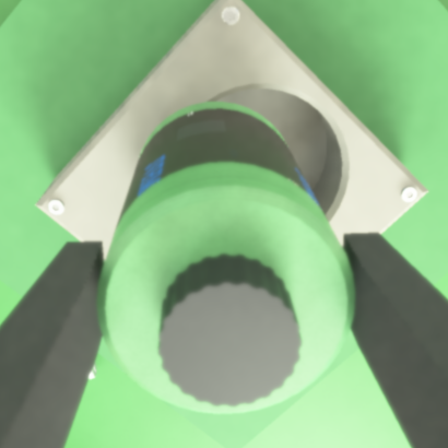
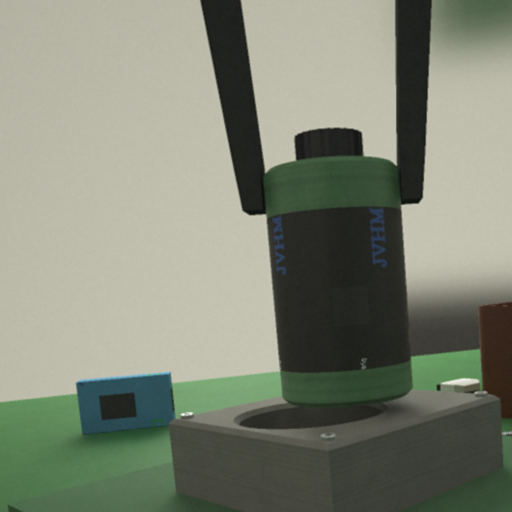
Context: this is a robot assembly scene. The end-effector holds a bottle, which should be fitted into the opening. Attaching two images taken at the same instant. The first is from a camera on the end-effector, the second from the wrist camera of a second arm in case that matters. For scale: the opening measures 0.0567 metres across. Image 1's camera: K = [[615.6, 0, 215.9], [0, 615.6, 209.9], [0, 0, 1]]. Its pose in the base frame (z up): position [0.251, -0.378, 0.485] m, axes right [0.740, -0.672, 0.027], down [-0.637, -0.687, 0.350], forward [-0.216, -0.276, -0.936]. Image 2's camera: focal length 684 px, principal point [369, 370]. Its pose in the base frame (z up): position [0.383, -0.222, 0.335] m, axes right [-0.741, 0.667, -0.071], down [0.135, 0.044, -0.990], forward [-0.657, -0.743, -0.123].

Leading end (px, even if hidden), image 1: [215, 178]
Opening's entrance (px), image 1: [259, 174]
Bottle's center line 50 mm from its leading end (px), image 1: [220, 238]
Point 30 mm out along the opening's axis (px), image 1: [269, 204]
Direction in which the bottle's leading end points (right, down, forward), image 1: [-0.03, -0.35, 0.94]
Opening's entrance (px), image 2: [311, 412]
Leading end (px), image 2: [348, 396]
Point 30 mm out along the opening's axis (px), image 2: [304, 336]
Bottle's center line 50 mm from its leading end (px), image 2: [338, 268]
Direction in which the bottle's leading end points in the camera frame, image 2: [0.07, 0.99, 0.12]
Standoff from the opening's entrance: 5.4 mm
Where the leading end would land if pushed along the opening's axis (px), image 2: [349, 410]
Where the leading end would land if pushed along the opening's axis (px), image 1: [214, 173]
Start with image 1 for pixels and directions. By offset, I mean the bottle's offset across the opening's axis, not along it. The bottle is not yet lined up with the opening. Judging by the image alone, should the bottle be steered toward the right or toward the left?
Toward the right
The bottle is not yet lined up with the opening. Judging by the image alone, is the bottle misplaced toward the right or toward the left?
Toward the left
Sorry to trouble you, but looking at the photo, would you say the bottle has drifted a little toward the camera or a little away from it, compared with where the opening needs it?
toward
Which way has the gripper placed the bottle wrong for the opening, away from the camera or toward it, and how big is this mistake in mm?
Toward the camera, 3.4 mm.
